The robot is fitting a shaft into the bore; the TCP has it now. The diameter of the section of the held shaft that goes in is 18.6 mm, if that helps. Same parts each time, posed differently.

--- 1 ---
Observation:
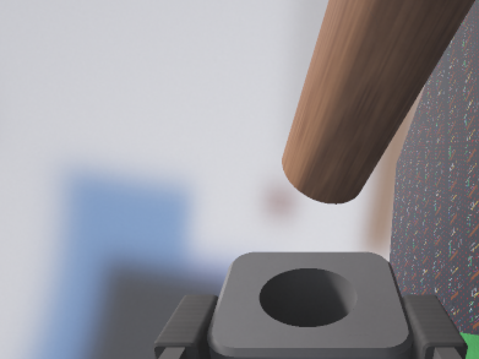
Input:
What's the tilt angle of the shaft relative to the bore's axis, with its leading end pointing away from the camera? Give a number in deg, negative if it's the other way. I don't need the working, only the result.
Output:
+26
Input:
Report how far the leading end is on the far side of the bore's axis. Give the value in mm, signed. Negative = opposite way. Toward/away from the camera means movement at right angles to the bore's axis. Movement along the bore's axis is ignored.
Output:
+12.2
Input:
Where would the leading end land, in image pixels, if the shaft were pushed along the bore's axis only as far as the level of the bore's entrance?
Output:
(321, 266)
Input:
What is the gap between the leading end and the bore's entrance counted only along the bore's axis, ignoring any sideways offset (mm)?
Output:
24.6

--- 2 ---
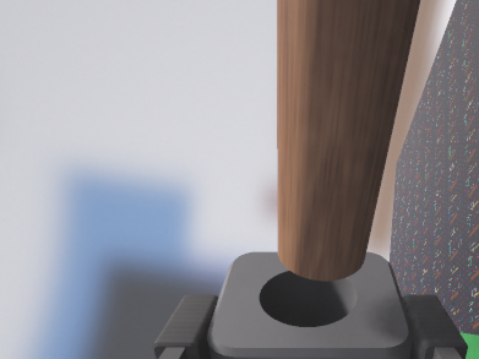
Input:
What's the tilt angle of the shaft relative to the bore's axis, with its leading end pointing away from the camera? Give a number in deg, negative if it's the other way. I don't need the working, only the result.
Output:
+8
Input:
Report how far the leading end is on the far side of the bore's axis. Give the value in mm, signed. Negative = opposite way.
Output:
0.0
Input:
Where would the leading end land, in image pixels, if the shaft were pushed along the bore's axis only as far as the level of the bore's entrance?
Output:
(320, 294)
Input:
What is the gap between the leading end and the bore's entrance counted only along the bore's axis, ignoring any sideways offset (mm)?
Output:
11.6

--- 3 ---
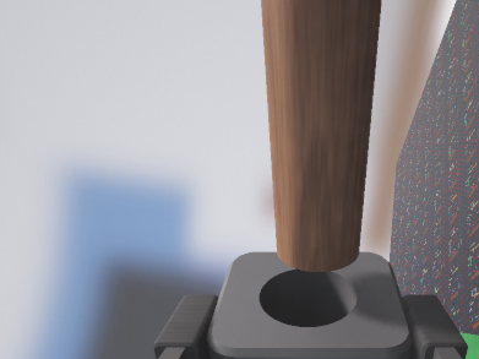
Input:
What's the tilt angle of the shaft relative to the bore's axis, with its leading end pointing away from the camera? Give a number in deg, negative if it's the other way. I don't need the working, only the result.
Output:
0
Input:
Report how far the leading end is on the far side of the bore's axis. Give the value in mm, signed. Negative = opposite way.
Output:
+4.9
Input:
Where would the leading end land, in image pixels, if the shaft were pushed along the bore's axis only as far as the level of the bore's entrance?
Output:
(317, 282)
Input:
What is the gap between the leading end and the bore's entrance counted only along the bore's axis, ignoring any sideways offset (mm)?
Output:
9.1

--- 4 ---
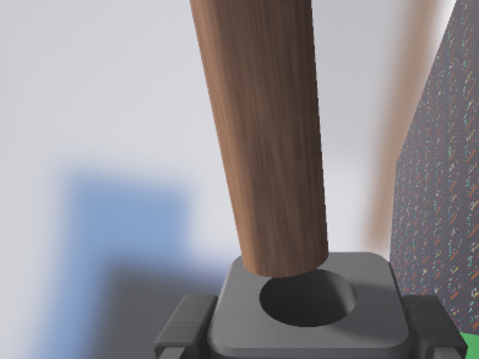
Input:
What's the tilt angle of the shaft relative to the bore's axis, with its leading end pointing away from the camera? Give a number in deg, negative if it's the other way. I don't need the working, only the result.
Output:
-5
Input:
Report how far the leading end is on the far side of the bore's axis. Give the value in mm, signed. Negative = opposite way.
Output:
+1.4
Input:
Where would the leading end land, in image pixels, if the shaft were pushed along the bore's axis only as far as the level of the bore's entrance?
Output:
(287, 291)
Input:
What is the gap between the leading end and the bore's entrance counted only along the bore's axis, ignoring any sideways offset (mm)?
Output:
9.6

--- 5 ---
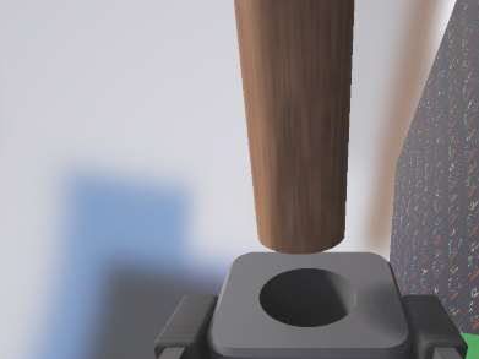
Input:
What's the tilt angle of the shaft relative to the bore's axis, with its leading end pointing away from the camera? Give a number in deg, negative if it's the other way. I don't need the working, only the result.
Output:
-3
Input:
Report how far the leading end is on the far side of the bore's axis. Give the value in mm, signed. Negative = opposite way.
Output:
+3.2
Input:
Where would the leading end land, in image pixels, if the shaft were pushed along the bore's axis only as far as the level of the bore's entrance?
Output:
(302, 286)
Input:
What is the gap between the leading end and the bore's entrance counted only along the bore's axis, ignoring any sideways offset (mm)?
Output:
13.9

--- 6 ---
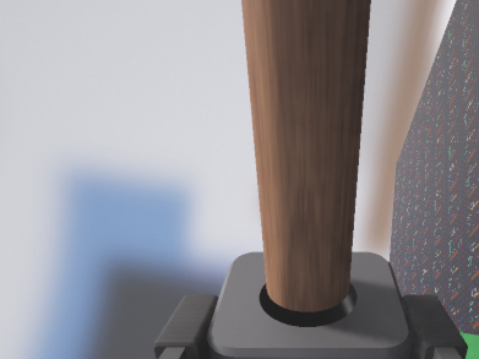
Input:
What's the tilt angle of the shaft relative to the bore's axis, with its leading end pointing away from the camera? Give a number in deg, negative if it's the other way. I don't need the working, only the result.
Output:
0
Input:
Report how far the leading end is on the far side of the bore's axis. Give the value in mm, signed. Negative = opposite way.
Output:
0.0
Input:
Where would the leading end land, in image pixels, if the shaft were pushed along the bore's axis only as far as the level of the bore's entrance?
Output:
(308, 294)
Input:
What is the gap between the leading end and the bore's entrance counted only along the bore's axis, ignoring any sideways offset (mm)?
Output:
2.5

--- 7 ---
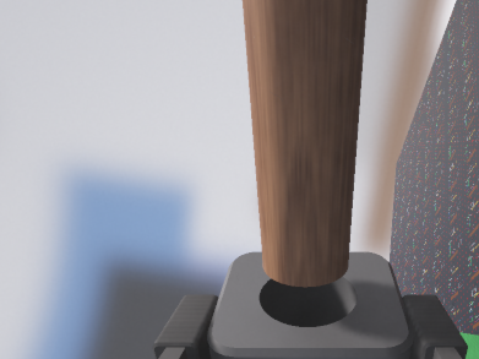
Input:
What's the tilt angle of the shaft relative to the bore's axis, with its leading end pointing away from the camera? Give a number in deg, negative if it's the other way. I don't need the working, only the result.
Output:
-2
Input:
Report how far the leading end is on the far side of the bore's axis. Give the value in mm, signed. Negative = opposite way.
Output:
+0.6
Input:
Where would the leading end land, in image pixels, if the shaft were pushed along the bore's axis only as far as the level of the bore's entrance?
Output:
(306, 292)
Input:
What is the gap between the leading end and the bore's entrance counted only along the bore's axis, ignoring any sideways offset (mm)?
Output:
8.0

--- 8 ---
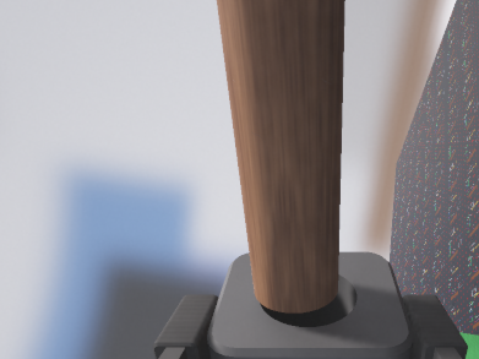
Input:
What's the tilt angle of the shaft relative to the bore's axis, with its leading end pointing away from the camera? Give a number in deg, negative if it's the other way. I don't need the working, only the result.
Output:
-2
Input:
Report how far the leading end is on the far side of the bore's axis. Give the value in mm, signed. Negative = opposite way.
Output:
-1.3
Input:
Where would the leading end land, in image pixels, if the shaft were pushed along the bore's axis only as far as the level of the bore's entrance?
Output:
(296, 298)
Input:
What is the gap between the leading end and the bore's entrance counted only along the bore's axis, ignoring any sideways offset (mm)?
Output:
2.9
